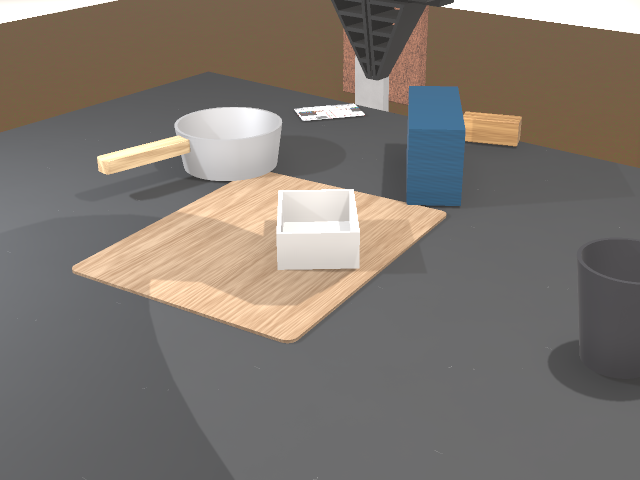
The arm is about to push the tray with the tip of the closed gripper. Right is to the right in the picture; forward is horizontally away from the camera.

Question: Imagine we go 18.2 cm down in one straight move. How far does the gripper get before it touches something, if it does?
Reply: About 16.1 cm
